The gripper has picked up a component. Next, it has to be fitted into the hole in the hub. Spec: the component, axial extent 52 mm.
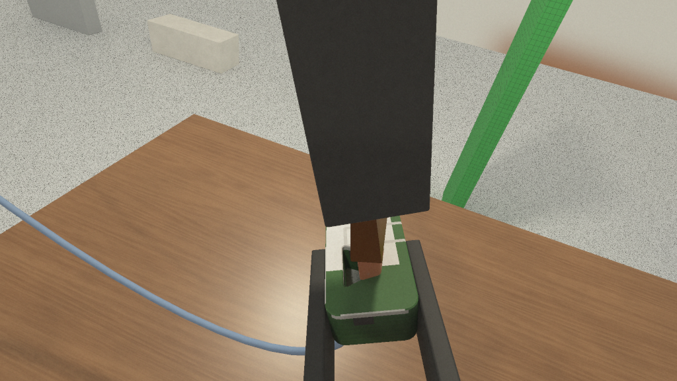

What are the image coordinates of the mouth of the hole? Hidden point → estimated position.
(353, 264)
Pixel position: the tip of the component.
(372, 261)
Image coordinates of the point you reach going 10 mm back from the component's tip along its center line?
(370, 238)
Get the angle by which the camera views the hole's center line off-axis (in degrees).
40.2
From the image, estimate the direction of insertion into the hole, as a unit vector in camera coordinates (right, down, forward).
[0.12, 0.77, 0.62]
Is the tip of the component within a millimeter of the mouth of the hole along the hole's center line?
Yes
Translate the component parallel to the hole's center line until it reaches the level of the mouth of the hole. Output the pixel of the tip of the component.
(372, 261)
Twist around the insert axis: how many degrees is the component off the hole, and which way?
11.9°, clockwise
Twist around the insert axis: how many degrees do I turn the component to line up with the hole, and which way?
11.9°, counterclockwise
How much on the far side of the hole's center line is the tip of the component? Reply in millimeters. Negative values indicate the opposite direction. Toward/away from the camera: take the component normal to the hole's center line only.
0
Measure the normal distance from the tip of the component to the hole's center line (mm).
6
